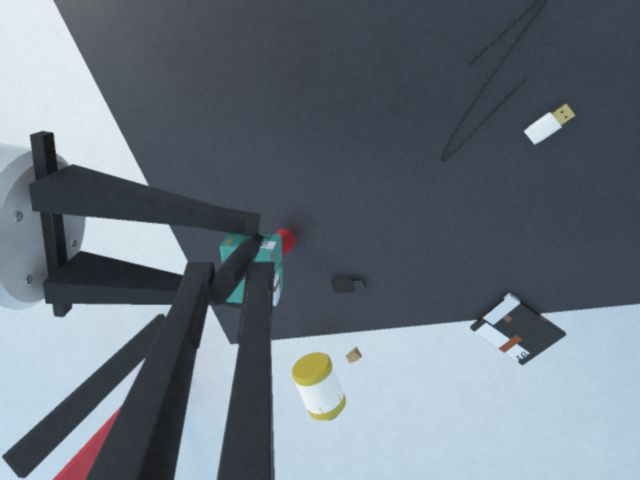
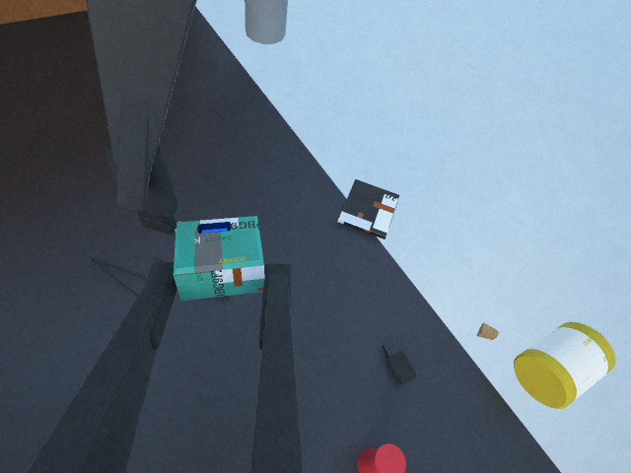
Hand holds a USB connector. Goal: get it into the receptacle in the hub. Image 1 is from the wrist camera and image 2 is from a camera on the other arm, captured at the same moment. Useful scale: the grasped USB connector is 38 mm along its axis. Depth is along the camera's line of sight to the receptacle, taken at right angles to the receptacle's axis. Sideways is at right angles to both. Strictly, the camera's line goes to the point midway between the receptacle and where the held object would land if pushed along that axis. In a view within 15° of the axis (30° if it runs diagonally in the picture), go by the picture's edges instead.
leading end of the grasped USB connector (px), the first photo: [255, 244]
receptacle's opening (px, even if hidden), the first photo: [262, 277]
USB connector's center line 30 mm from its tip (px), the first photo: [229, 276]
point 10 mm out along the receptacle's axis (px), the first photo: [256, 288]
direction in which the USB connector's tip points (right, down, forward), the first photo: [0.22, -0.41, 0.88]
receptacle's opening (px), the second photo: [214, 227]
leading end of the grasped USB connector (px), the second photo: [160, 227]
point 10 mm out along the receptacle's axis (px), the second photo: [211, 208]
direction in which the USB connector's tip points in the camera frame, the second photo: [-0.06, 0.63, 0.77]
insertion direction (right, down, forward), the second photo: [-0.06, 0.69, 0.72]
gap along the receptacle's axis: 0.4 cm
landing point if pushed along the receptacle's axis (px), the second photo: [162, 233]
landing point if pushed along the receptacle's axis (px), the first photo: [257, 240]

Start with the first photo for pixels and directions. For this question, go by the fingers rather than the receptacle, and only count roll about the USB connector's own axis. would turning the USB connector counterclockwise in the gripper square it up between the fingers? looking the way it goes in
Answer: yes

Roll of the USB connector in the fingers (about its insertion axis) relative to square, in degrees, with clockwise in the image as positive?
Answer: 26.2°

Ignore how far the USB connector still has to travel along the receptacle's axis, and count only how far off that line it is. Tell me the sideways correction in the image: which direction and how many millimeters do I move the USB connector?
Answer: Right, 10 mm

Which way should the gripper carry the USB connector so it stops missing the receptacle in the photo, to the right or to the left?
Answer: It should carry it to the right.

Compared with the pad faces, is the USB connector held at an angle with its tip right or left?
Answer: right

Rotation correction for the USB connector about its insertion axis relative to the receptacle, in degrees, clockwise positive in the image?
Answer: -26.6

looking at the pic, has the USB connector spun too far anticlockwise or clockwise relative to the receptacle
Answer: clockwise

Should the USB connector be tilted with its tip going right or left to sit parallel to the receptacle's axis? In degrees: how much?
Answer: left, 4.0°

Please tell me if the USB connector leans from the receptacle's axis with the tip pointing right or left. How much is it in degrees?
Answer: right, 4.0°

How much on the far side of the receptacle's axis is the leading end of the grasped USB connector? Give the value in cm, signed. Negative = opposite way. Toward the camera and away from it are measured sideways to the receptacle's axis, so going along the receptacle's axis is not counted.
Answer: -1.7

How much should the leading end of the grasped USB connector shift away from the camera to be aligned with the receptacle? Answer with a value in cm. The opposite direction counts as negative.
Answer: 1.7

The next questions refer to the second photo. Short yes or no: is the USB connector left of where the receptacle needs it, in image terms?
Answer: Yes

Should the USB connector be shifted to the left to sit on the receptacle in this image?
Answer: No
